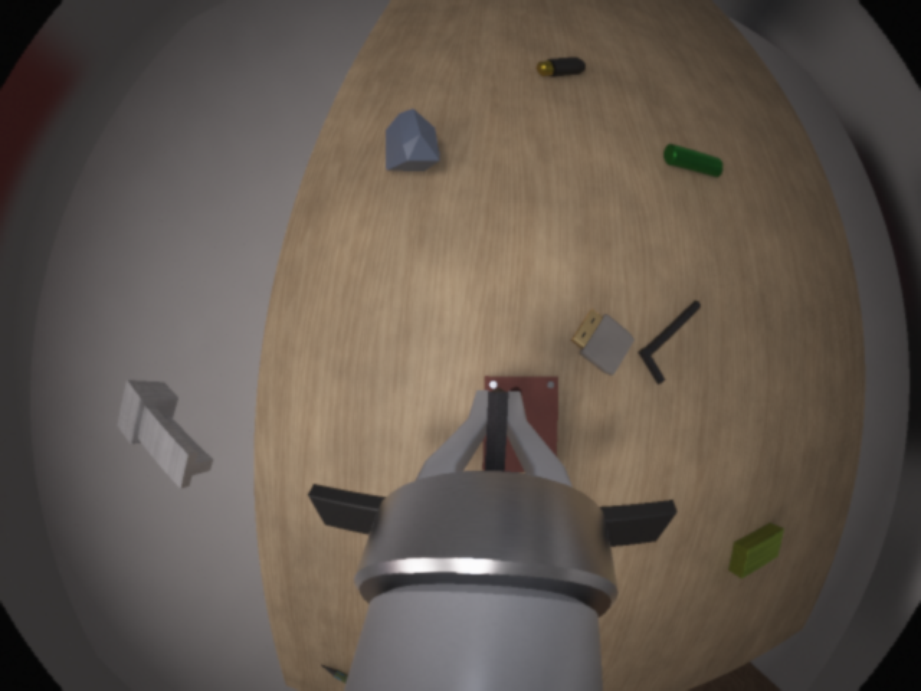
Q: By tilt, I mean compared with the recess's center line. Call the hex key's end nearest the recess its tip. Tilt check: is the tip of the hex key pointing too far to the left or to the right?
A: right
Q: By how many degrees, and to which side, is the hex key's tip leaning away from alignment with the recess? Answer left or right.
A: 5 degrees, right
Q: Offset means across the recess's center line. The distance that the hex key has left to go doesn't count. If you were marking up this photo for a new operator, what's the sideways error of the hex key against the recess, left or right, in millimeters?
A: Left, 13.0 mm
